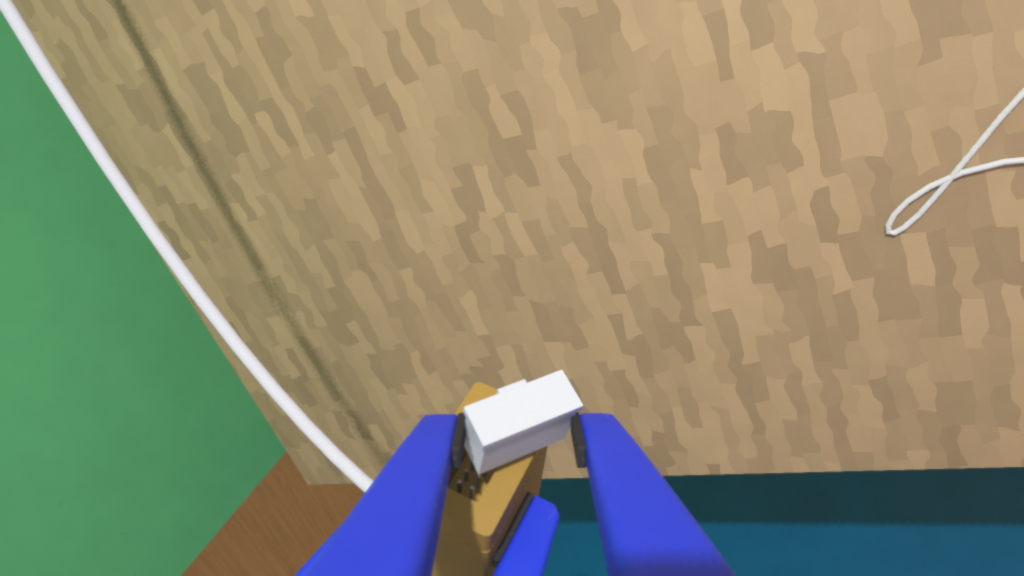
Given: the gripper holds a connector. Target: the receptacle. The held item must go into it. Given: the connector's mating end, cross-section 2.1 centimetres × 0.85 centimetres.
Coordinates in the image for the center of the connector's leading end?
(513, 439)

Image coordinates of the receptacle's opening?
(482, 453)

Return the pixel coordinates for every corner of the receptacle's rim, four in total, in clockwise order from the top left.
(487, 408), (521, 424), (477, 502), (440, 484)

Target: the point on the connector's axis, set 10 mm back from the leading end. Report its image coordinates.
(520, 418)

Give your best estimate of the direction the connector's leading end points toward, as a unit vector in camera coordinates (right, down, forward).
[-0.14, 0.59, 0.80]

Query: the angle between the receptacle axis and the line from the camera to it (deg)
29°

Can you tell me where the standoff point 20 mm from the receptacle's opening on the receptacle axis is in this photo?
(485, 403)

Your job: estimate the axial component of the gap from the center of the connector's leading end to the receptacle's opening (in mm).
3.5 mm

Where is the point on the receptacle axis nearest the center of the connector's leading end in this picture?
(483, 445)

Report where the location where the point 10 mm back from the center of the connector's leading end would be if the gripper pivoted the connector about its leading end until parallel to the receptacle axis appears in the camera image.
(516, 415)

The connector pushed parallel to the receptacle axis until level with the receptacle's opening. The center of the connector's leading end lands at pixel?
(512, 447)

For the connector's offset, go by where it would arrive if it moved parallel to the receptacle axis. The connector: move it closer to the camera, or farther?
Closer

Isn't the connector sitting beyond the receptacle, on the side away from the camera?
Yes

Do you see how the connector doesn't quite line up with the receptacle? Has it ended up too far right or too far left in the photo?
It's ended up too far right.

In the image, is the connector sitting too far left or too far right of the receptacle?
Right

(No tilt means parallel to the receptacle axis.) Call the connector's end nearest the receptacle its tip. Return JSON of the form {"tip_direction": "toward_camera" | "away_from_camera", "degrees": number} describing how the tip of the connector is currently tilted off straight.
{"tip_direction": "away_from_camera", "degrees": 5}

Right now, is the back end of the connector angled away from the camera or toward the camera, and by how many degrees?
Toward the camera, 5 degrees

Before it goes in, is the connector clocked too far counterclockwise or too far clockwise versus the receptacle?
clockwise

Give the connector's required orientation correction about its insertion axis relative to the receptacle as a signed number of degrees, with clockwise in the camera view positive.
-37°

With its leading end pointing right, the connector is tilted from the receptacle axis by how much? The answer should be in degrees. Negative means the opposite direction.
-5

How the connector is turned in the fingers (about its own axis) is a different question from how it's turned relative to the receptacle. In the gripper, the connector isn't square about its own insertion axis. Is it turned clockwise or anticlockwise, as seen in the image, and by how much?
anticlockwise, 27°
